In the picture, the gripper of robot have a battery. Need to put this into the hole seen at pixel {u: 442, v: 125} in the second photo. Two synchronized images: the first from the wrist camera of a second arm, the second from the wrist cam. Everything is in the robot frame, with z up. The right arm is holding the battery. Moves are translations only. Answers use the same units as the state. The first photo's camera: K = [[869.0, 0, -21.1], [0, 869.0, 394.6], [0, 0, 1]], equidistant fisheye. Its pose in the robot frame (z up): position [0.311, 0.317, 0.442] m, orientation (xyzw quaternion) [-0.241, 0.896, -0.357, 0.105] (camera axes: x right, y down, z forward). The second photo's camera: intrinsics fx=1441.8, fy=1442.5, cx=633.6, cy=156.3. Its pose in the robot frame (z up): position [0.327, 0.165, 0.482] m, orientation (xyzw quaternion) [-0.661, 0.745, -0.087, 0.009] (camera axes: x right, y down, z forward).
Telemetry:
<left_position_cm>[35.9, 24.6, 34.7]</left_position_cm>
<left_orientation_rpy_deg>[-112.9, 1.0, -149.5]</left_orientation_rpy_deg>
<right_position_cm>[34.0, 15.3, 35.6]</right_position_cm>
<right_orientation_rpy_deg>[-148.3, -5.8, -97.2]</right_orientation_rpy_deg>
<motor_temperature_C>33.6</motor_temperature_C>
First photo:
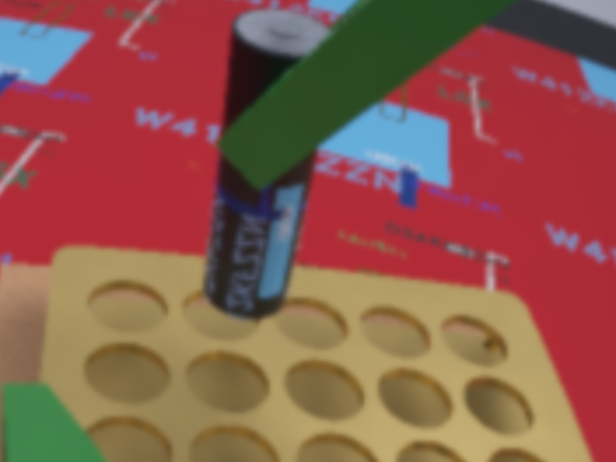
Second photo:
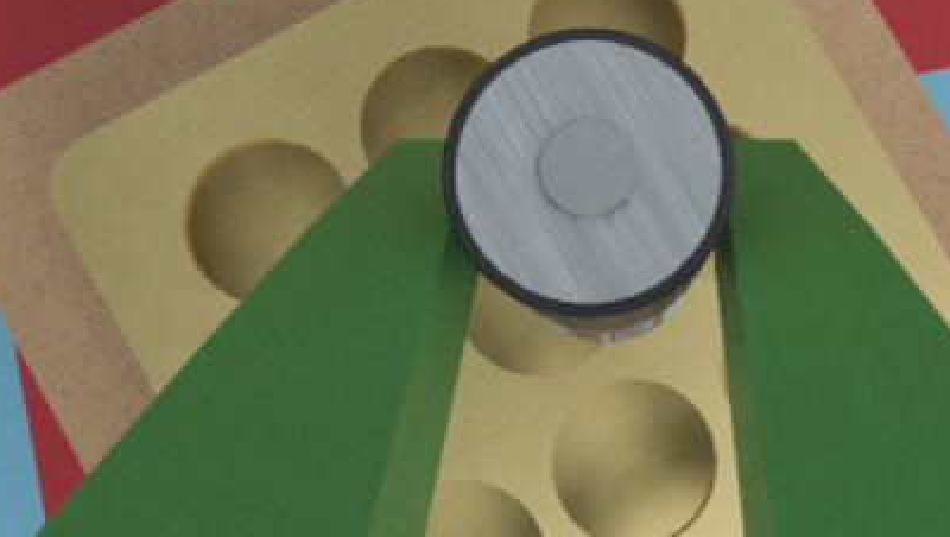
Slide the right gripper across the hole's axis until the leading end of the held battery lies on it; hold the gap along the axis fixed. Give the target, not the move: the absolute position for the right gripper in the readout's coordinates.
[36.1, 17.1, 35.6]
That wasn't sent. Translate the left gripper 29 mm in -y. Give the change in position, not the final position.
[0.0, -2.9, 0.0]
